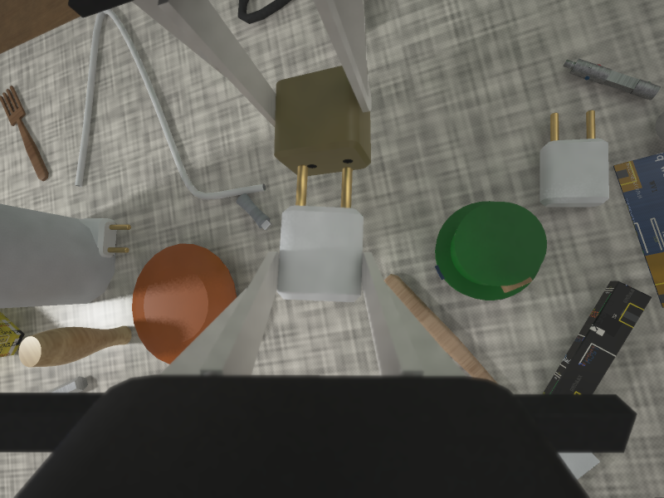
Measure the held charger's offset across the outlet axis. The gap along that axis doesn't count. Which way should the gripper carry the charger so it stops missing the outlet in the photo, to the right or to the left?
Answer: It should carry it to the right.
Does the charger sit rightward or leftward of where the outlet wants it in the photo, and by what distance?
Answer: Leftward, 2.0 mm
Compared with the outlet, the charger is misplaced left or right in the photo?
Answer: Left
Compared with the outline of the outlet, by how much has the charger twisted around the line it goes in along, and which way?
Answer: Clockwise, 21°.
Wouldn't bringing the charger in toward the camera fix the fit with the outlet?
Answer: No
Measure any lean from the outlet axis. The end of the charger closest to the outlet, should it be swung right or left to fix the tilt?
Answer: It should be swung left.
